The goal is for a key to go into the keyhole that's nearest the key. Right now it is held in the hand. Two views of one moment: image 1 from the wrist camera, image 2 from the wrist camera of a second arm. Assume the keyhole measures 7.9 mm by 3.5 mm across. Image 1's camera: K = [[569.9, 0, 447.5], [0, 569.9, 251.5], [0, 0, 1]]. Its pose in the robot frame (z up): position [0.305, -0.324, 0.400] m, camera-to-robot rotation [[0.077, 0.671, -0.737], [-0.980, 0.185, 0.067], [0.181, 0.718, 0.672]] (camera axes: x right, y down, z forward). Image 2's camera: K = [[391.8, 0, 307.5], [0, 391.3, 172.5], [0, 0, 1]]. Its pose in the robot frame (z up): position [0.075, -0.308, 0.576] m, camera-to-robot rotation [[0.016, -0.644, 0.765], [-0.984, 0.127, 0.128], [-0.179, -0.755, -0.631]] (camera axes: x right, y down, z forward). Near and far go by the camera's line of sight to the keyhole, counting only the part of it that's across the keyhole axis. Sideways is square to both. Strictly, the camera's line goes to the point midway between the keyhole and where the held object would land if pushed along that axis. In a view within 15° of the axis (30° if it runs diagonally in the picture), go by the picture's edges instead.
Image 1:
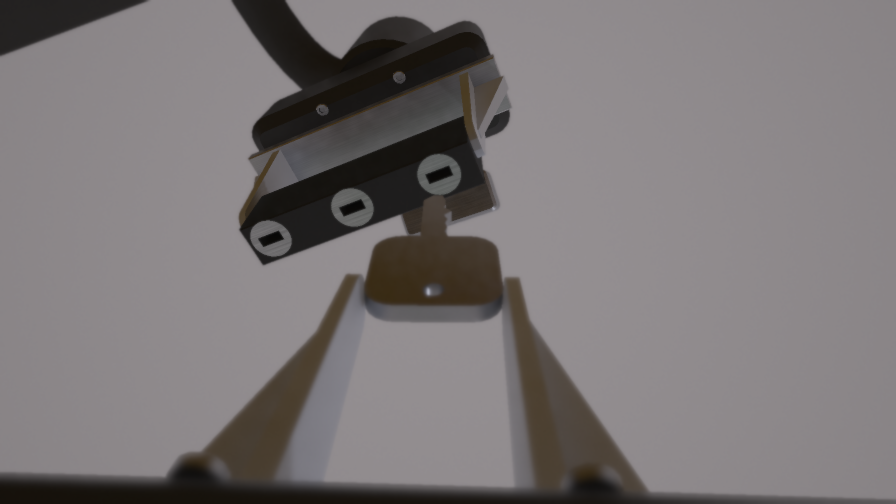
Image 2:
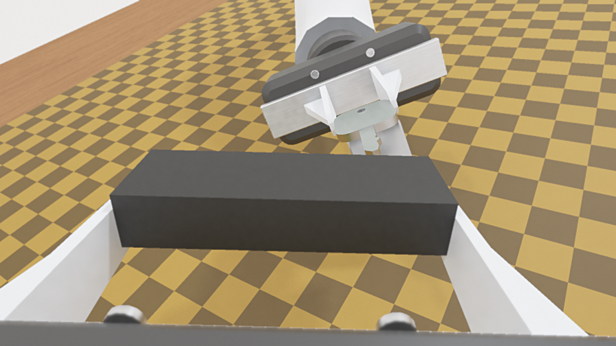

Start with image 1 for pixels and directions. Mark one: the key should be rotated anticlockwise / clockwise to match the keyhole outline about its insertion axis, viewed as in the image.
anticlockwise
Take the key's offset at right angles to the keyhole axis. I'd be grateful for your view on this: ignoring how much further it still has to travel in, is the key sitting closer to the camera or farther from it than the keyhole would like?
closer
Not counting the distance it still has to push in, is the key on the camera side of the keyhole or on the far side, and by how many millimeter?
On the camera side, 4.0 mm.
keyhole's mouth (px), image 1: (439, 174)
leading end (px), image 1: (438, 200)
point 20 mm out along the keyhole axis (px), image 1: (437, 203)
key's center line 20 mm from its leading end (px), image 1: (436, 237)
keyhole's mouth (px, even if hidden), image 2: (383, 179)
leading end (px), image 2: (376, 153)
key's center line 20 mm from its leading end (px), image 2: (369, 133)
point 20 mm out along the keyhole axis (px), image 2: (374, 151)
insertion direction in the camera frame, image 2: [-0.02, 0.45, -0.89]
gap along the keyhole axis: 2.66 cm
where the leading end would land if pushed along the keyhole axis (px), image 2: (388, 190)
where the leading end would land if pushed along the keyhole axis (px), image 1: (440, 162)
